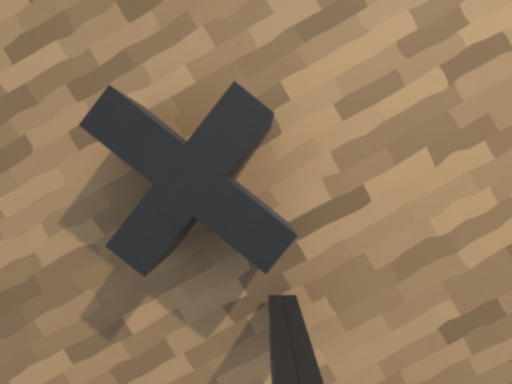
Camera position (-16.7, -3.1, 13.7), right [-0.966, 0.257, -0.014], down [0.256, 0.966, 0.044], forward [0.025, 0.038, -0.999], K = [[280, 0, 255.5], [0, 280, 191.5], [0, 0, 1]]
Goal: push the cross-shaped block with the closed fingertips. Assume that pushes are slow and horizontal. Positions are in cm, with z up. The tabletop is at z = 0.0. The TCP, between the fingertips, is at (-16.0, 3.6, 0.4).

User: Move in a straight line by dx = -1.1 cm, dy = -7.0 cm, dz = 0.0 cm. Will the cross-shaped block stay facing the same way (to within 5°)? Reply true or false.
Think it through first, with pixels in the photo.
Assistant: The push goes from (282, 316) to (267, 170).
In the photo, it goes mostly up.
The center of mass is at (197, 180). Projected to the push's height, it's at (203, 180).
The push's line passes right of the center of mass.
Pushing up, right of the center of mass, turns it counterclockwise.
Answer: false

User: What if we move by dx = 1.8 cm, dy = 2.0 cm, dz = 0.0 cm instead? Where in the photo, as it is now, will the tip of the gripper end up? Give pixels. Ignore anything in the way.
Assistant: (256, 365)
